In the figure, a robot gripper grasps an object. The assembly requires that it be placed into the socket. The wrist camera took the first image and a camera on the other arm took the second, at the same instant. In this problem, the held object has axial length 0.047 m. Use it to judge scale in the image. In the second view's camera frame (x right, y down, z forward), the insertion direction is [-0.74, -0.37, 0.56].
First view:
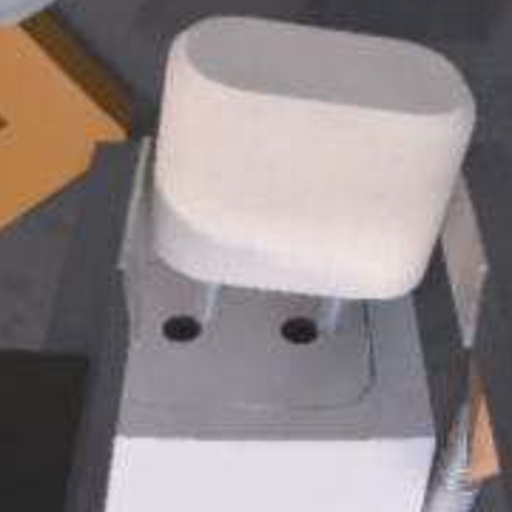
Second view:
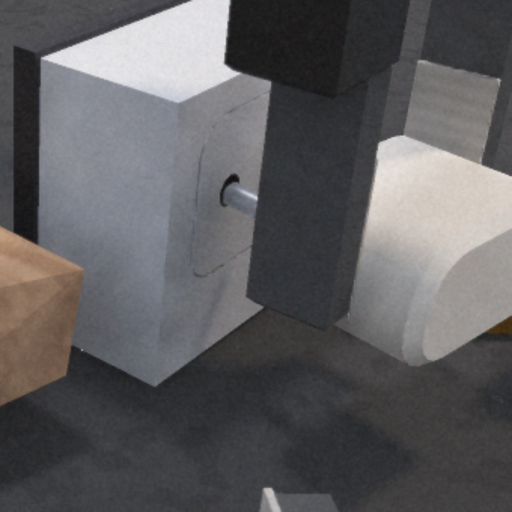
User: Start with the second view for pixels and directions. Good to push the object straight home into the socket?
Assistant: Not yet. Tilt the object's tail end 4 deg toward the top of the picture and 8 deg away from the viewer, pivoting on its tip. Shift the object 4.9 mm away from the viewer. Then push it straight in.

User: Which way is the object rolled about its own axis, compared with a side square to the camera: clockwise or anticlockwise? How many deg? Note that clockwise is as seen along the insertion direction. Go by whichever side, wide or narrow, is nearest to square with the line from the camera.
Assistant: anticlockwise, 31 deg
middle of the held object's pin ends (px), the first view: [268, 321]
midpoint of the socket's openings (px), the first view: [240, 330]
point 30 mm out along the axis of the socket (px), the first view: [237, 182]
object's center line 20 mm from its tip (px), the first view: [290, 225]
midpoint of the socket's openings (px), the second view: [257, 173]
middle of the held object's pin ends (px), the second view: [264, 178]
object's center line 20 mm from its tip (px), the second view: [353, 218]
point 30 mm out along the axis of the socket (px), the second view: [404, 225]
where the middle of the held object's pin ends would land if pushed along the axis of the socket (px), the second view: [245, 171]
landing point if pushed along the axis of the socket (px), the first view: [268, 339]
